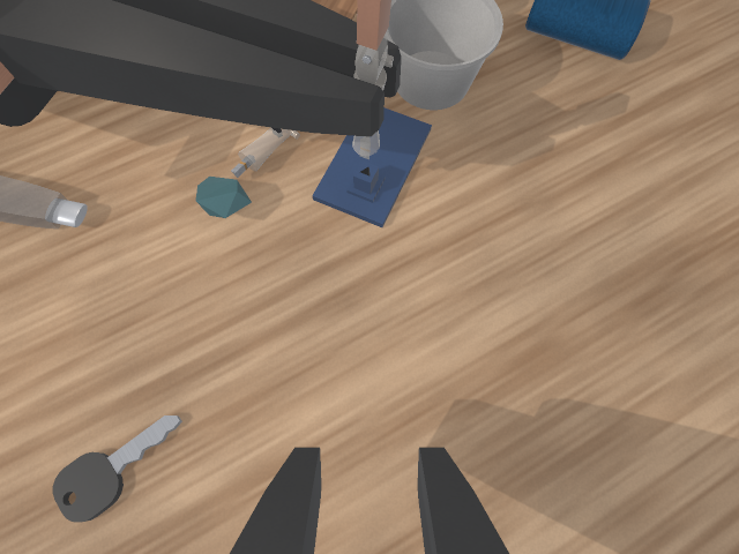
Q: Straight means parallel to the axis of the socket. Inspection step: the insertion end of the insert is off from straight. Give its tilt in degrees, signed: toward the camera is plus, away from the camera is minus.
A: -1.6°

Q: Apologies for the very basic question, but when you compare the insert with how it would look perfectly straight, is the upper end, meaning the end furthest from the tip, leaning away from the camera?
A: No

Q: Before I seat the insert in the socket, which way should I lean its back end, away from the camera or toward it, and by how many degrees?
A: Away from the camera, by 1.6 degrees.

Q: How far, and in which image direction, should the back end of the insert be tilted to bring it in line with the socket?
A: 1.7° to the left

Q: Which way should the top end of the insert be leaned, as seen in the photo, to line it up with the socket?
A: Left
